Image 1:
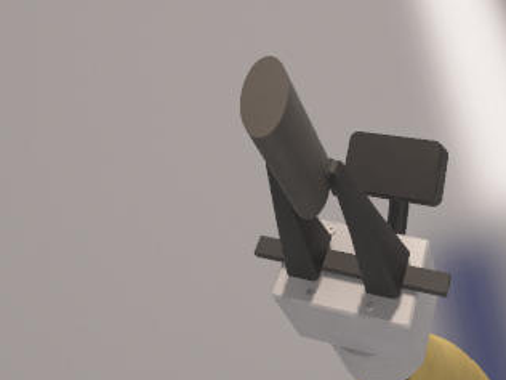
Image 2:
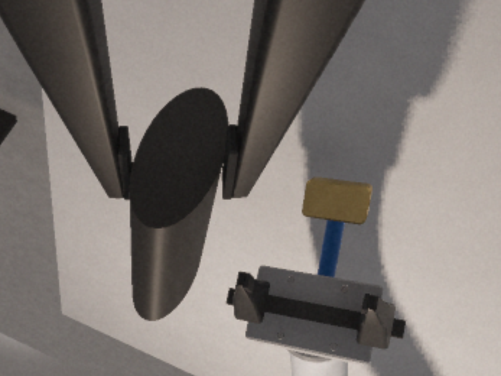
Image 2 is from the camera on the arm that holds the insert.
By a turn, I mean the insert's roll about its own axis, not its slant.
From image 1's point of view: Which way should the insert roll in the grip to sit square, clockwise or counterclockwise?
Clockwise
